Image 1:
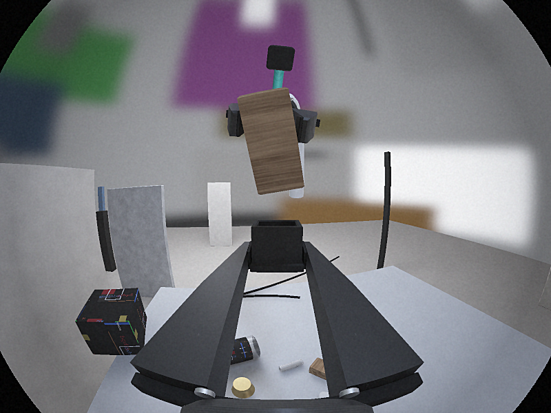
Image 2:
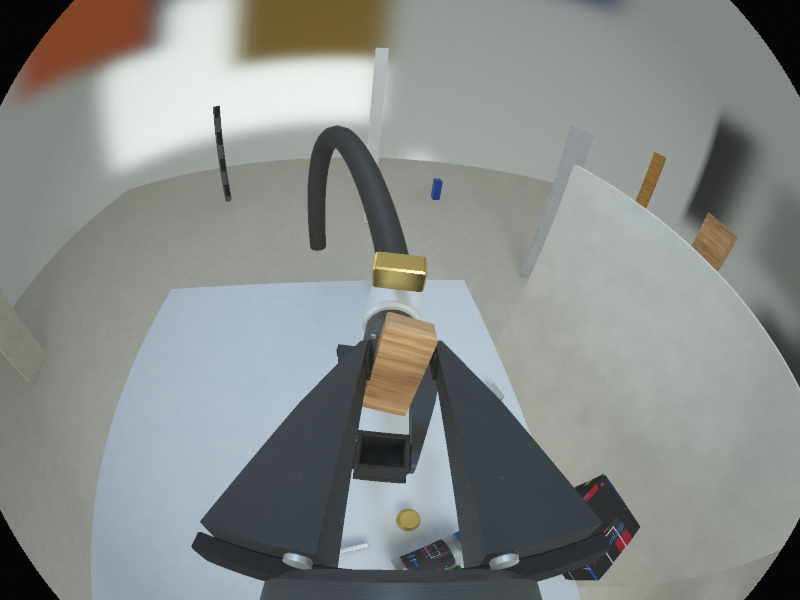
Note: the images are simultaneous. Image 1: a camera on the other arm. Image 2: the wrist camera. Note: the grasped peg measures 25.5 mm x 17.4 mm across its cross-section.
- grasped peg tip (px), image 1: (281, 186)
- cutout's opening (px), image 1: (277, 223)
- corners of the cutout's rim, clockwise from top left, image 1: (259, 220), (294, 220), (297, 225), (256, 225)
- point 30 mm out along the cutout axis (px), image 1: (277, 180)
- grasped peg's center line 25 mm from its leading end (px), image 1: (273, 144)
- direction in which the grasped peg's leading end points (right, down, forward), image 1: [0.18, 0.88, 0.44]
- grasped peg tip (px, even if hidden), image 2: (383, 402)
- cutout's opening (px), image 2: (382, 450)
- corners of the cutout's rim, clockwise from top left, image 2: (362, 434), (405, 438), (403, 466), (359, 462)
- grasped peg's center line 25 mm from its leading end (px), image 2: (395, 370)
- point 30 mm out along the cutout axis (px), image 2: (385, 433)
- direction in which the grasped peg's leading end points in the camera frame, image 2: [-0.29, 0.87, 0.39]
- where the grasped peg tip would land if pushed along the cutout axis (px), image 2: (381, 420)
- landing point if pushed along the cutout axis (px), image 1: (281, 230)

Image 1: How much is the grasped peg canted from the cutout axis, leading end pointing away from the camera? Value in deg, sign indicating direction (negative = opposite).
+18

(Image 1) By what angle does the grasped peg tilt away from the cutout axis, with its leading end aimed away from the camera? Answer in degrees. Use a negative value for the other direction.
+18

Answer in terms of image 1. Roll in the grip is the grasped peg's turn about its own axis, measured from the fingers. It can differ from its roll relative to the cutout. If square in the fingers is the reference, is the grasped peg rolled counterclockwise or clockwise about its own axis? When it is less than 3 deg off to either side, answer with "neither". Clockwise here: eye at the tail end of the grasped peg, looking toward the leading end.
neither

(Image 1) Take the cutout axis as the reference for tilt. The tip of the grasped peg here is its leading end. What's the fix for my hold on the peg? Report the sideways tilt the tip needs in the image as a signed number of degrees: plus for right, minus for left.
-10°

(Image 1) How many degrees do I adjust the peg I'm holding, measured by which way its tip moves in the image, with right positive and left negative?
-10°

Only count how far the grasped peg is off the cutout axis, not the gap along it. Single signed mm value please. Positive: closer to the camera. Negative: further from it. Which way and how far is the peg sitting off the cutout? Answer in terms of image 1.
21.4

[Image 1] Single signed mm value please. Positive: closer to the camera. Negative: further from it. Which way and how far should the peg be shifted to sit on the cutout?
-21.4

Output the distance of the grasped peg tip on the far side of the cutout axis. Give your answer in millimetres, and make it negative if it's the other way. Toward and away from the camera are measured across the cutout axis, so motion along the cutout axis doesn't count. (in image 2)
+21.3

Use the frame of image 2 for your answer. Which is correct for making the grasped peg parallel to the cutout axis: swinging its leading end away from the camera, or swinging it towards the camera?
away

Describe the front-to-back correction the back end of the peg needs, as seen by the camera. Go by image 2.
Leaning toward the camera
